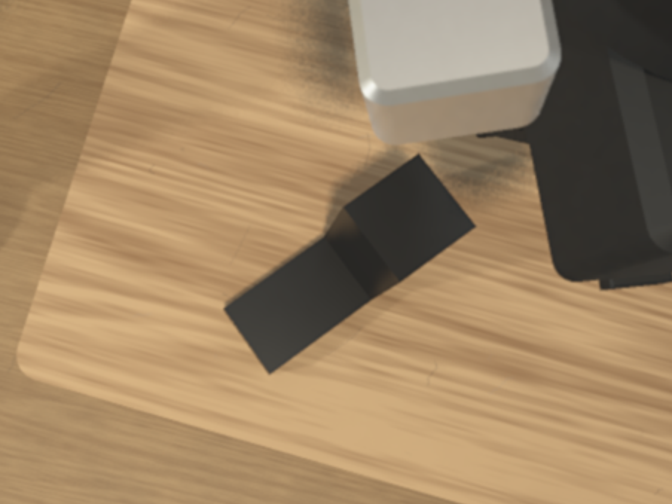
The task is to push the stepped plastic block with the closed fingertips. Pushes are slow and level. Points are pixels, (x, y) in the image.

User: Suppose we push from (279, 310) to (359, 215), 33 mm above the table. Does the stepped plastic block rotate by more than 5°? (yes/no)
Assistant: yes
